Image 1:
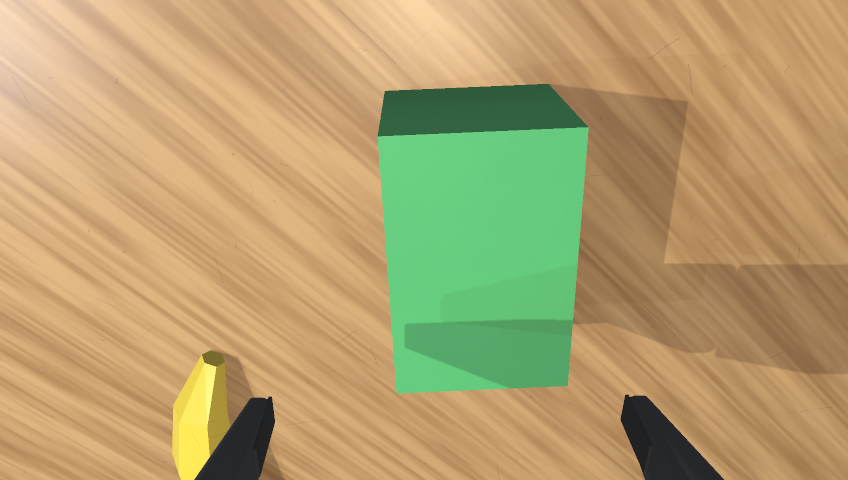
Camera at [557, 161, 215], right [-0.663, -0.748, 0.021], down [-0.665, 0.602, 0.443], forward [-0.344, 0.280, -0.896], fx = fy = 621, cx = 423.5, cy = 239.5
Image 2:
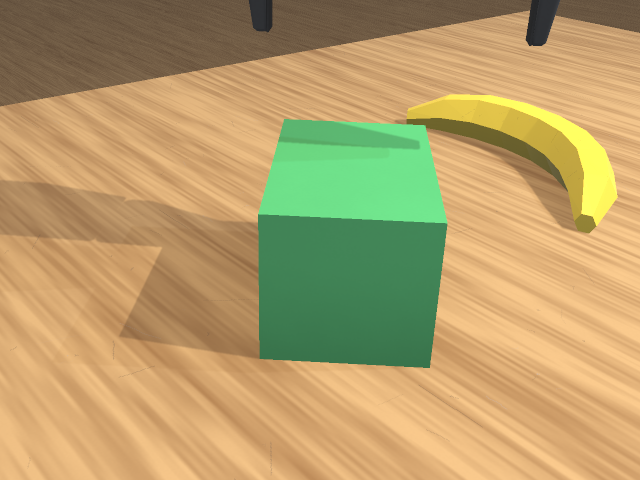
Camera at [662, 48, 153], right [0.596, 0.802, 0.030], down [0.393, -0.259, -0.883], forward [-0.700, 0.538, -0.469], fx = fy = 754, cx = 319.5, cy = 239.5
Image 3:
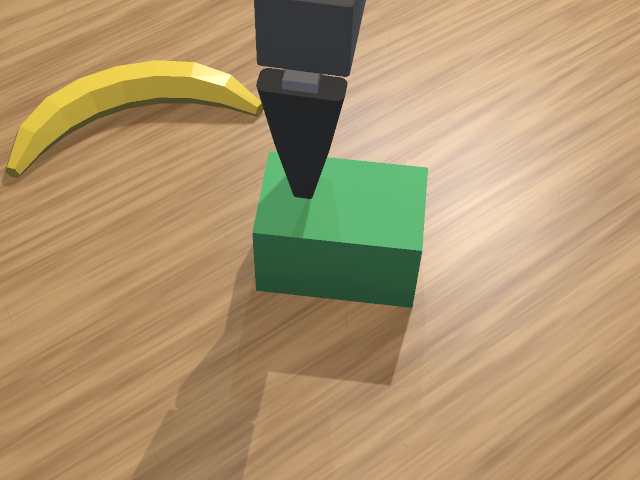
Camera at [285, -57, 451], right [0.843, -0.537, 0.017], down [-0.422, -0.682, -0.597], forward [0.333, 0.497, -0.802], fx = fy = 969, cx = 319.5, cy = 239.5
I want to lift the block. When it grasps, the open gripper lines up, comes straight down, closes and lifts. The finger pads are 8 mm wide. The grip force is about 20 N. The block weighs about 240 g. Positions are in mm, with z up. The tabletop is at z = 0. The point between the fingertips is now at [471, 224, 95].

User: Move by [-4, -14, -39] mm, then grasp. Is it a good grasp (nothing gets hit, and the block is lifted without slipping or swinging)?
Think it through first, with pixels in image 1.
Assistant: Open fingertips: [340, 302] and [629, 302]
Their height above the table: 56 mm
Way in: clear.
Between the pads: nothing. They close 3 mm short of it.
Answer: No.
